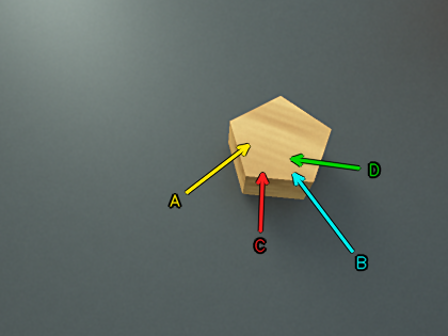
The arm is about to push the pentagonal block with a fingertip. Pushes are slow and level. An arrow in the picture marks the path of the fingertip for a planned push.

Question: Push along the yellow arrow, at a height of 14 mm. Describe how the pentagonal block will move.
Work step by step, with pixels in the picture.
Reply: The push goes from (187, 192) to (247, 145).
In the picture, it goes mostly right.
The center of mass is at (276, 150). Projected to the push's height, it's at (278, 144).
The push's line passes above the center of mass.
Pushing right, above the center of mass, turns it clockwise.
Answer: It slides, and turns clockwise by about 15° (seen from above).
